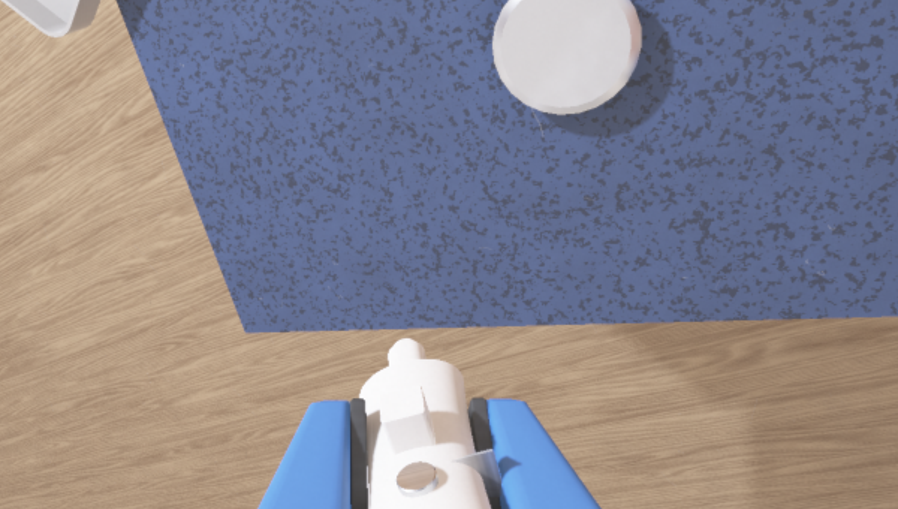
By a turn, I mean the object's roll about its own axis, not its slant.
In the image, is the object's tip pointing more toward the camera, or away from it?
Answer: Away

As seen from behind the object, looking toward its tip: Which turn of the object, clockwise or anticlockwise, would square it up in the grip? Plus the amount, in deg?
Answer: 17° clockwise

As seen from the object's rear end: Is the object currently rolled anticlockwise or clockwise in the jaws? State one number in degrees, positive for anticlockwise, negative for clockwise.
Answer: +17
